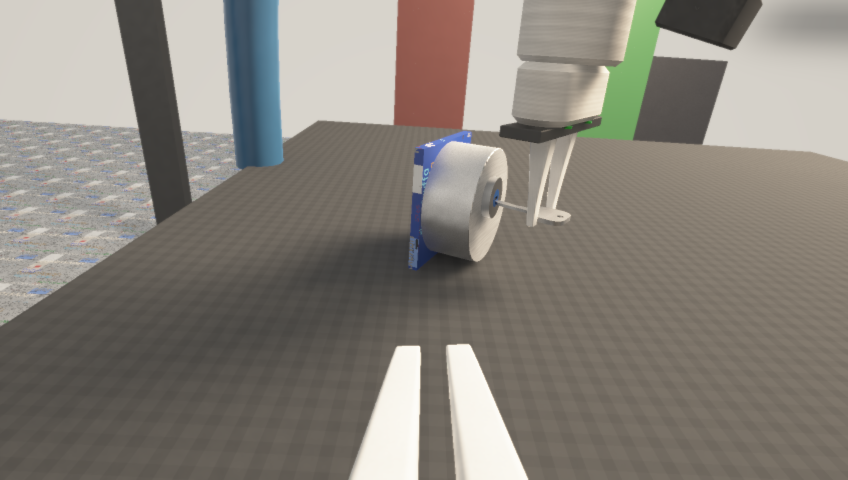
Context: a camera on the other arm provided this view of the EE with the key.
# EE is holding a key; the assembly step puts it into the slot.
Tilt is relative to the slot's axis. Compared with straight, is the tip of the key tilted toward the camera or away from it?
The tip is tilted 10° away from the camera.
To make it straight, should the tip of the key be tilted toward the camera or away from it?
The tip should be tilted 10° toward the camera.
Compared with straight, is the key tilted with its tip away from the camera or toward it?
It's tilted with its tip away from the camera.
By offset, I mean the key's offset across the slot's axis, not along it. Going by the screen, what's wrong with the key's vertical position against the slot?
It's low
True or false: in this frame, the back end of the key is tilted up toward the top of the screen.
False
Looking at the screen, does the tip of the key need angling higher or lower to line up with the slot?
Lower
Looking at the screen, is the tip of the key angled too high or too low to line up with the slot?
Too high
